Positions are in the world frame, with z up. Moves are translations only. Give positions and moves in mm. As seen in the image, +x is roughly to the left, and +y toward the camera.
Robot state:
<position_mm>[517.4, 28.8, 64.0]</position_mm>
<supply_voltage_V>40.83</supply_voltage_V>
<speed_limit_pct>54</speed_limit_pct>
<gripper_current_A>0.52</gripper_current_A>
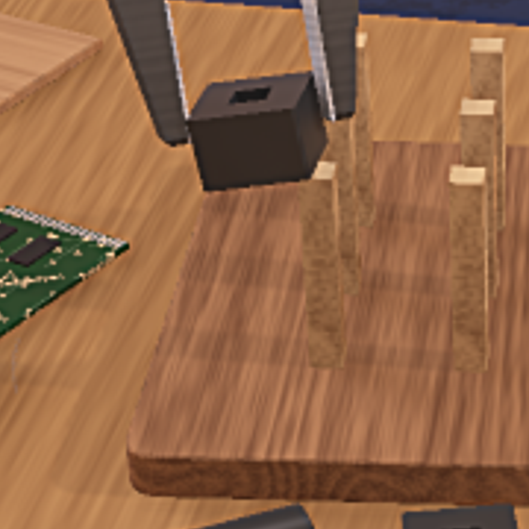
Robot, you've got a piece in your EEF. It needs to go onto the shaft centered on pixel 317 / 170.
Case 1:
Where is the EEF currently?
[517.4, 28.8, 64.0]
